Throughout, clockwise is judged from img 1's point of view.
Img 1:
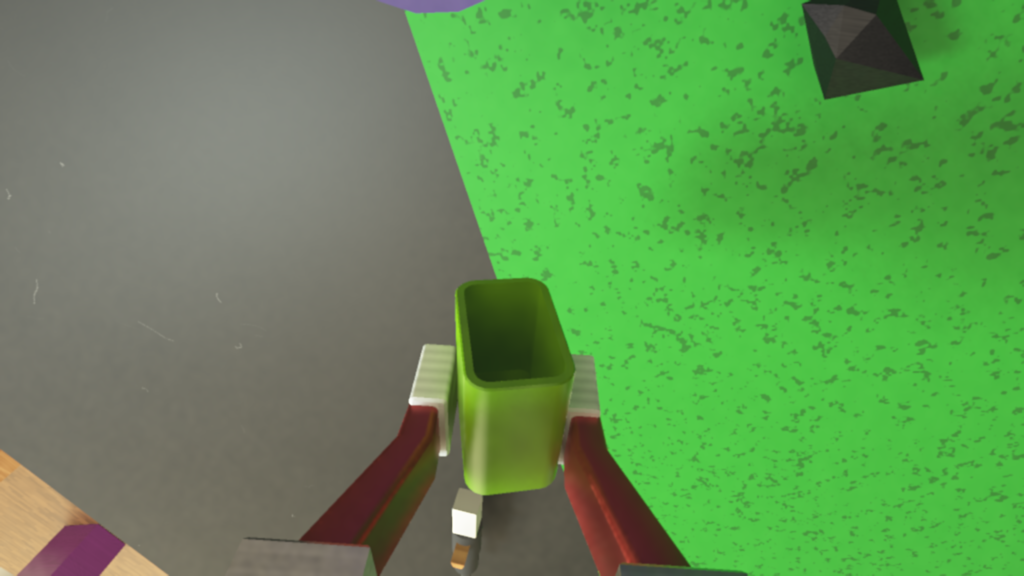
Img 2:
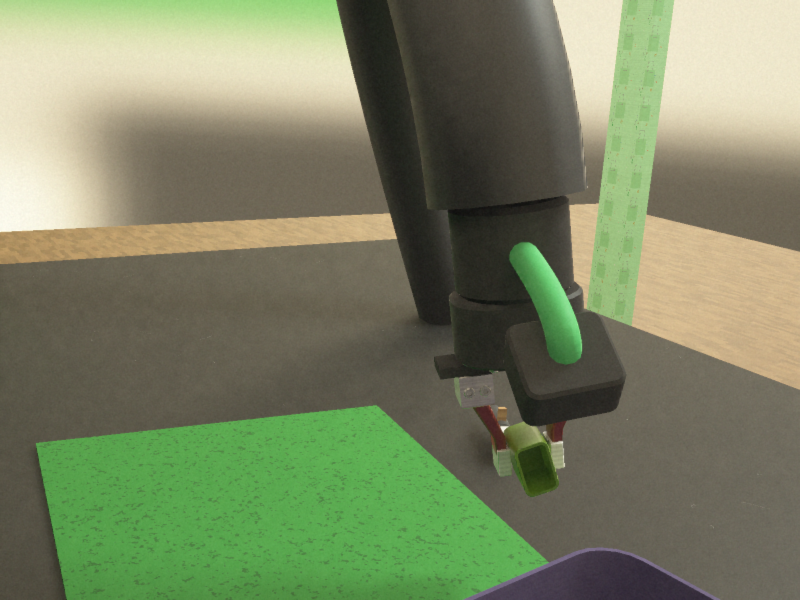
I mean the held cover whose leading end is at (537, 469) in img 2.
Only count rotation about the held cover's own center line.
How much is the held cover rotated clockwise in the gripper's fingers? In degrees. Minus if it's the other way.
-11
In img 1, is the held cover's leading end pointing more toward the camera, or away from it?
Toward
